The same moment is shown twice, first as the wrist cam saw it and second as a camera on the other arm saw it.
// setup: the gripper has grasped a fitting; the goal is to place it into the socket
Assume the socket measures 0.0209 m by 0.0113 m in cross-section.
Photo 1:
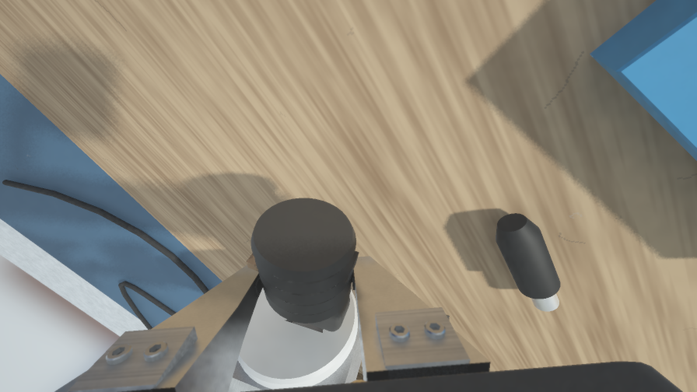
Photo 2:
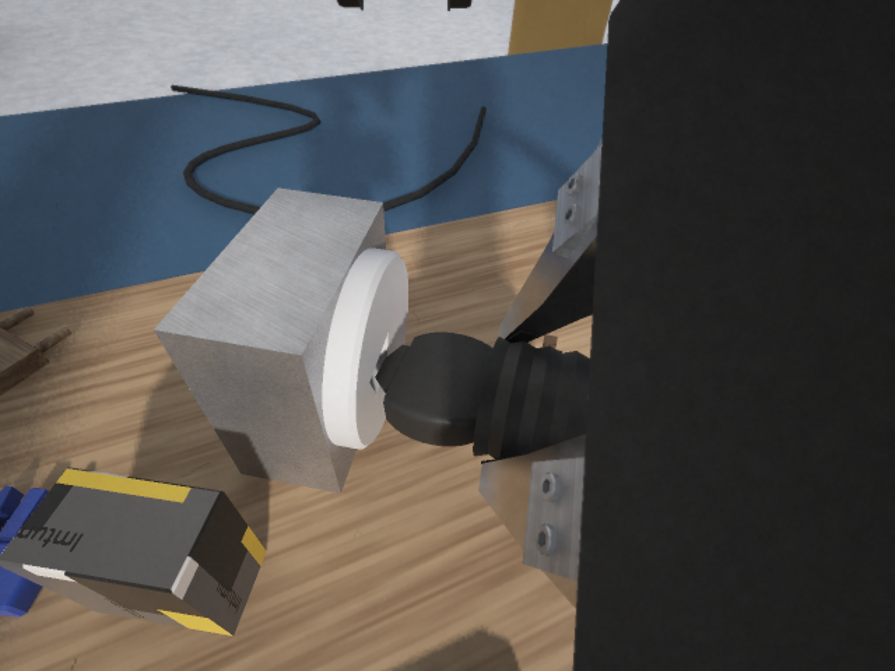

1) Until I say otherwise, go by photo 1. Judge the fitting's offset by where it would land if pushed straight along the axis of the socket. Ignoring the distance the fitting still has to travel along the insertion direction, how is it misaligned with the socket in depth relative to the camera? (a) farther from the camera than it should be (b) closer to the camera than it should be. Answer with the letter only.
b
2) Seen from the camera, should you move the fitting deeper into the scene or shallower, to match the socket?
Deeper
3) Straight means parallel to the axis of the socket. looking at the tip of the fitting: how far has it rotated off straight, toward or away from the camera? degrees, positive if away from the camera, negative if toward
+7°
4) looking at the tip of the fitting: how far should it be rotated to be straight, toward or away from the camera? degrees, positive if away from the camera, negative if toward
-7°
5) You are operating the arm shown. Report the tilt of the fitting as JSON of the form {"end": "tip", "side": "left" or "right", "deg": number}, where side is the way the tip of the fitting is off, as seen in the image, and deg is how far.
{"end": "tip", "side": "left", "deg": 2}
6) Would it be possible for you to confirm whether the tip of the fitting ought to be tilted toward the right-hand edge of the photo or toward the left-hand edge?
It ought to be tilted toward the right-hand edge.
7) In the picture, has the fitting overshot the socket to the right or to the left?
It has overshot to the right.
